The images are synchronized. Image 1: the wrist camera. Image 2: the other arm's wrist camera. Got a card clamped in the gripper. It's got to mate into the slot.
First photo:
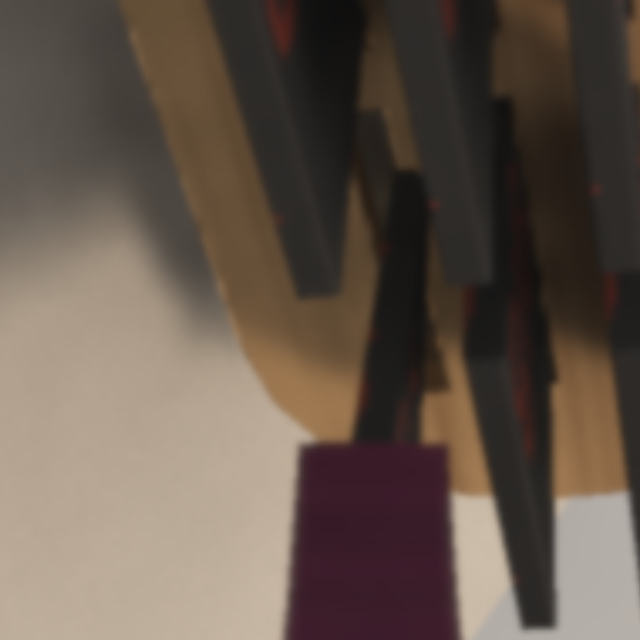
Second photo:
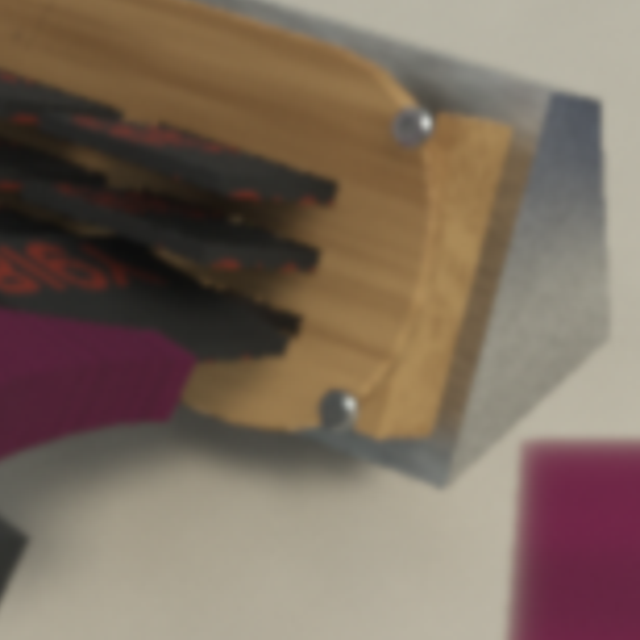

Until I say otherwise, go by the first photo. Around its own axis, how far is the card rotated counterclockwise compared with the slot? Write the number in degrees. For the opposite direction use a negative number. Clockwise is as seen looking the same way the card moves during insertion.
-11
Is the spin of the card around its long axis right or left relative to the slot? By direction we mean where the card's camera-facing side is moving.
Right
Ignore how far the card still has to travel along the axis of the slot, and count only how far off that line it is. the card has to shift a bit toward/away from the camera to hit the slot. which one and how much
toward, 1.3 mm
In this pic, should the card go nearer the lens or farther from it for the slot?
Nearer
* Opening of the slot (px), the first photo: (399, 263)
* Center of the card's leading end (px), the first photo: (409, 310)
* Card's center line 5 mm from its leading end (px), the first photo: (401, 372)
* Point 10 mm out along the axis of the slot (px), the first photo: (390, 386)
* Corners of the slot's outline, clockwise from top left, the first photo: (341, 115), (383, 111), (448, 390), (412, 392)
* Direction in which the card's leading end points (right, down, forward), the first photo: [0.12, -0.73, 0.68]
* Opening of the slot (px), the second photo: (208, 295)
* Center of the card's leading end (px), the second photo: (205, 293)
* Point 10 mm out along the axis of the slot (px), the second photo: (149, 292)
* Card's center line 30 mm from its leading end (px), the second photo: (11, 304)
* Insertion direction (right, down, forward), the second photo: [0.47, 0.07, 0.88]
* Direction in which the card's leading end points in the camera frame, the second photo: [0.48, 0.01, 0.88]
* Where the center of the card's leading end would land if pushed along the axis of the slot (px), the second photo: (220, 294)
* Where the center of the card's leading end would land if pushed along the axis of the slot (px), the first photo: (411, 279)
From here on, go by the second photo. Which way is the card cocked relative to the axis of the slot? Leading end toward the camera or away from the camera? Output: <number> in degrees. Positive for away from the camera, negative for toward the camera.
-1
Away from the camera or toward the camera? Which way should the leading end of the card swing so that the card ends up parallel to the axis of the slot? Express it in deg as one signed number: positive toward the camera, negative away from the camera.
-1
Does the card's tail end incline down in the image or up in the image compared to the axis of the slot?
Down
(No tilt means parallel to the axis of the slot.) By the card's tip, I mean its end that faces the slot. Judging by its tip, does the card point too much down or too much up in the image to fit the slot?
up
